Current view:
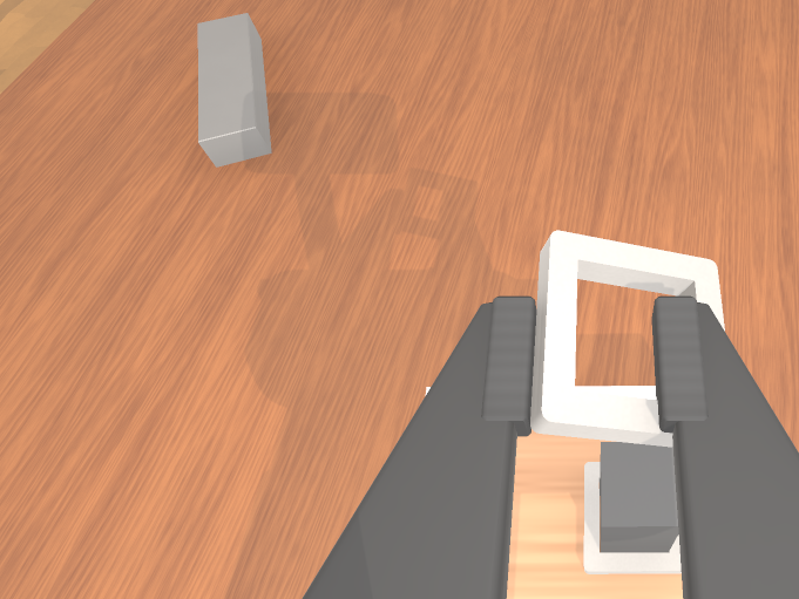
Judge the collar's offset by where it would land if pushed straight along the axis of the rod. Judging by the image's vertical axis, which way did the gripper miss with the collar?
Up
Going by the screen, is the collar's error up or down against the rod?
The error is up on the screen.
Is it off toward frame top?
Yes
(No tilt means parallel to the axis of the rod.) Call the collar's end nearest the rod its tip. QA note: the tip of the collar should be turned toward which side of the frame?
Right
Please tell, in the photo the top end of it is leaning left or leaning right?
right
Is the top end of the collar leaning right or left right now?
Right
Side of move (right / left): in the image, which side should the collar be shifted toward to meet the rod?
Right
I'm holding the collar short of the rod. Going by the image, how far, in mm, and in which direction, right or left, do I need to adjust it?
7.3 mm, right
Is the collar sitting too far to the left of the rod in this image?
Yes
